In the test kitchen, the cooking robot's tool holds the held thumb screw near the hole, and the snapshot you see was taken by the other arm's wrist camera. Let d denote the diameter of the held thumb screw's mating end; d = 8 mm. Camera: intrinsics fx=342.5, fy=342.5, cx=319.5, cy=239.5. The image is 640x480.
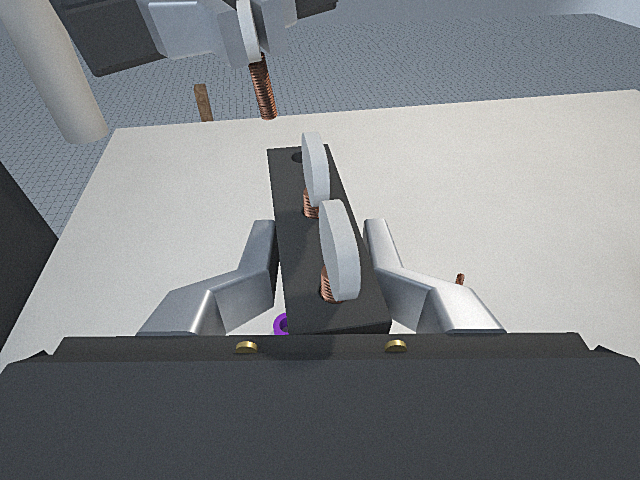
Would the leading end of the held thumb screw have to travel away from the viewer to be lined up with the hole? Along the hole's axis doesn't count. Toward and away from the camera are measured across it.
No

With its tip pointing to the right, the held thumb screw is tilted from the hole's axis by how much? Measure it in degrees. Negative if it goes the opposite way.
7

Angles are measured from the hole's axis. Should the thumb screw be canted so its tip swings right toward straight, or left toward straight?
Left

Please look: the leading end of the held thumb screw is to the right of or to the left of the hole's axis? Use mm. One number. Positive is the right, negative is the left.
-12.9

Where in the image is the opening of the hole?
(301, 156)

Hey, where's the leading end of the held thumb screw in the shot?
(269, 116)

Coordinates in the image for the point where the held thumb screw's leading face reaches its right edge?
(277, 114)

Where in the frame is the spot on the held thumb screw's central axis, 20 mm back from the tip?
(259, 72)

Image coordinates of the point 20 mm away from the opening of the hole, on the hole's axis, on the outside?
(300, 110)

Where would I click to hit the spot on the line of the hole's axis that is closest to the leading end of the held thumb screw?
(301, 147)

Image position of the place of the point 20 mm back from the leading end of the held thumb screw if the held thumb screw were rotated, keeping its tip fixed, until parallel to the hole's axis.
(264, 71)

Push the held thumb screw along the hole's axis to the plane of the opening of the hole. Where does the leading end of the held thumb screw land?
(270, 124)

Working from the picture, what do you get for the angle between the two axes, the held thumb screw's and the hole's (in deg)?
7
